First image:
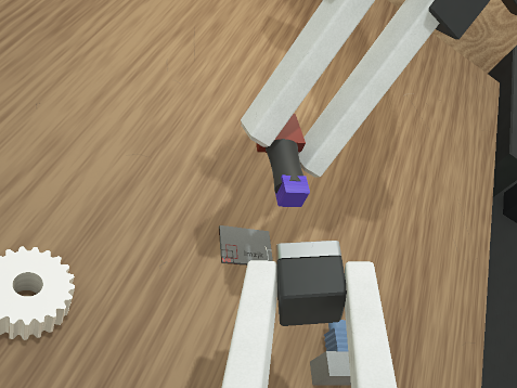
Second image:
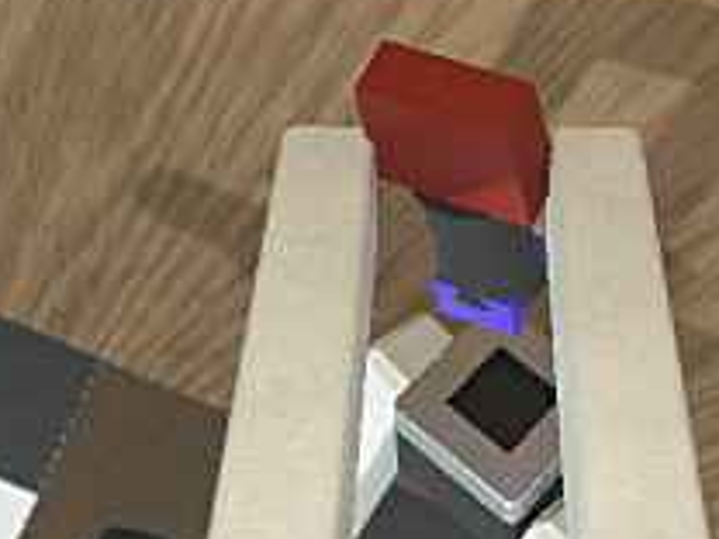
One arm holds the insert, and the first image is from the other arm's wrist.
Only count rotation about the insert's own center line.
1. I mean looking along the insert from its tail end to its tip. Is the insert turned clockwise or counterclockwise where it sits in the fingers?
Clockwise
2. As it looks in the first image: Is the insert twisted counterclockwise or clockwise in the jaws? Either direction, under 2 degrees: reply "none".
Counterclockwise
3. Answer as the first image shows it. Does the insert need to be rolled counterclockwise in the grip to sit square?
No
